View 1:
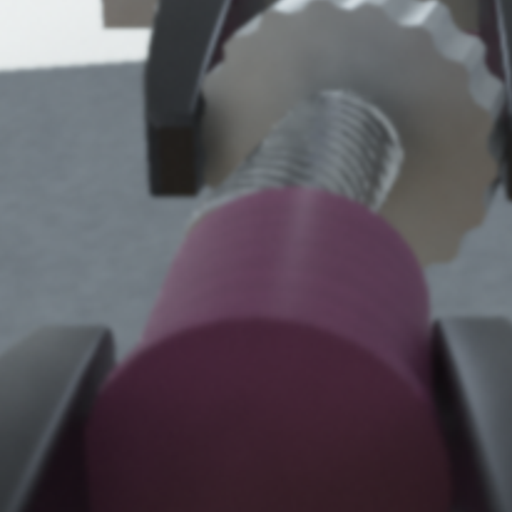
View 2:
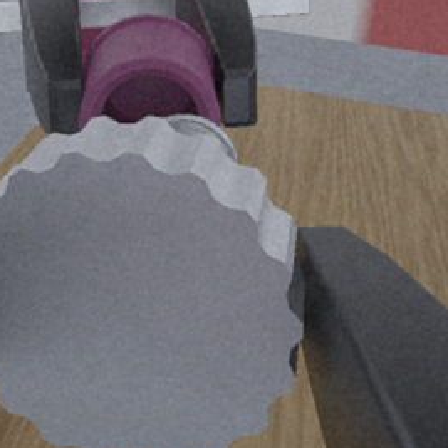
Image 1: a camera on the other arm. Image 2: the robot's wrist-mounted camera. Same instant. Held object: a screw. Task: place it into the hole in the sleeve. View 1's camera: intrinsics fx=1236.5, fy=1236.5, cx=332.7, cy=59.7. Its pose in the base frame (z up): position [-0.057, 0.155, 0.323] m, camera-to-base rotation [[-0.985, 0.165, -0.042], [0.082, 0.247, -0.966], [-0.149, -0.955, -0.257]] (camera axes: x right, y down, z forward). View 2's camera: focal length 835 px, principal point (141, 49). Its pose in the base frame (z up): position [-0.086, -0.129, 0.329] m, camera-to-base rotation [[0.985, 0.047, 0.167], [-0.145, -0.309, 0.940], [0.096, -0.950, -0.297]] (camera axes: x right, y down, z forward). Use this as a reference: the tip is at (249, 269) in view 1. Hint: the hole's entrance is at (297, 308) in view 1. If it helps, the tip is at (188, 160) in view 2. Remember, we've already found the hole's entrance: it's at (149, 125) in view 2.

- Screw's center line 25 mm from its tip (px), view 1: (310, 190)
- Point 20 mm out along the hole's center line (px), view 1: (311, 232)
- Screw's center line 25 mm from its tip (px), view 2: (162, 219)
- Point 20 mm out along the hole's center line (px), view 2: (150, 165)
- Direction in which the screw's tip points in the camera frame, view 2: [0.22, -0.27, 0.94]
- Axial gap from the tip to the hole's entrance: 14 mm
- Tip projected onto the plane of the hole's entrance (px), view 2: (184, 134)
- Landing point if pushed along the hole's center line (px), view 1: (233, 324)

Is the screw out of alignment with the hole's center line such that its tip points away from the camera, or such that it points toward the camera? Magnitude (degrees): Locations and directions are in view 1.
3.9° away

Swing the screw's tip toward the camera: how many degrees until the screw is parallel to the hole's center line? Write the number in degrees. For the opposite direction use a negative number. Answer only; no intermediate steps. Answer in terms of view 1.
+3.9

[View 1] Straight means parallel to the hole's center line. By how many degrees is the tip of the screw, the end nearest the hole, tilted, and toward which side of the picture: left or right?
12.2° to the left

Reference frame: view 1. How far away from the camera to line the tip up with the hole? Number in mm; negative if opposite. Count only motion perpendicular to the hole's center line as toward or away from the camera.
-4

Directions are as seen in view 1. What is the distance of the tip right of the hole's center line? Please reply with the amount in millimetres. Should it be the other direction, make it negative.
-6

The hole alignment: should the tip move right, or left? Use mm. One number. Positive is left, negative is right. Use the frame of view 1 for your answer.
-6

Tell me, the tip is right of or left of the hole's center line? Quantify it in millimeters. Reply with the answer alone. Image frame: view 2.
7 mm right

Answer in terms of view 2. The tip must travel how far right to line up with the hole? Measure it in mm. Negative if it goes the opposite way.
-7
